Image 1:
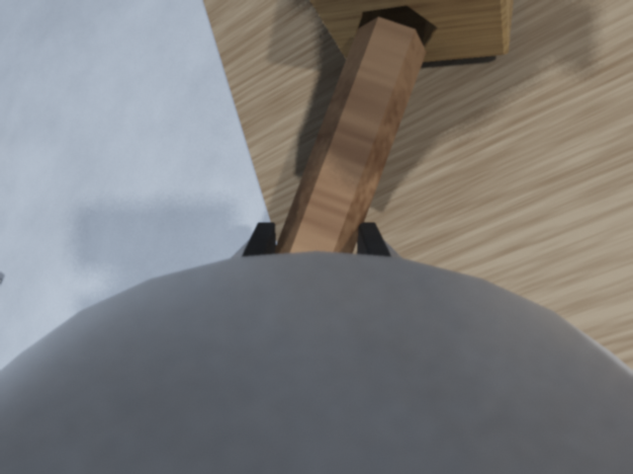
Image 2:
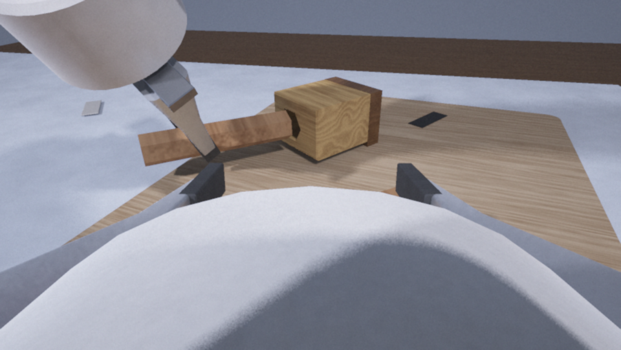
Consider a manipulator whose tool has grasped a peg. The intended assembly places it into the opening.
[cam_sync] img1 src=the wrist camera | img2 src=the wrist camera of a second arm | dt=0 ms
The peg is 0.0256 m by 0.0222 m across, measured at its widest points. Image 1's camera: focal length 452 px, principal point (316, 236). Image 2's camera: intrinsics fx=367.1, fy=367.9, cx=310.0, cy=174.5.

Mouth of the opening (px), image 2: (290, 124)
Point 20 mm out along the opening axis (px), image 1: (386, 84)
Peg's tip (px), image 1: (391, 40)
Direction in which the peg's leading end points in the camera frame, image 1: [0.35, -0.94, 0.07]
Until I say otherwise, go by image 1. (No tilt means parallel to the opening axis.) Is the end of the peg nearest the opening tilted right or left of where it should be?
right
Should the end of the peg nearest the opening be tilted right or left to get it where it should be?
left
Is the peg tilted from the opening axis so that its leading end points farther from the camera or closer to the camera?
Closer
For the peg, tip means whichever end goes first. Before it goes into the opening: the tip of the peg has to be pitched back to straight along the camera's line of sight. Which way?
Away from the lens
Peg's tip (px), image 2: (286, 124)
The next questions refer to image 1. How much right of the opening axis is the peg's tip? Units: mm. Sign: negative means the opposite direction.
0
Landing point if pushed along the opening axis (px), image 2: (290, 123)
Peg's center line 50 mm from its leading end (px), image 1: (343, 170)
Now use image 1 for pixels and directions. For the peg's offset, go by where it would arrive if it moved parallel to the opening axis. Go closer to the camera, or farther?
Farther.
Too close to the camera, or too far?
Too close.
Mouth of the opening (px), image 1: (394, 32)
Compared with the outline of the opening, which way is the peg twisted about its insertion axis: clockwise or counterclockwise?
It's twisted clockwise.
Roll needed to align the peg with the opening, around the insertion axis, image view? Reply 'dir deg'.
ccw 24
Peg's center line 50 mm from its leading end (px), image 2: (230, 134)
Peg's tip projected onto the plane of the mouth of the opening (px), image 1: (393, 31)
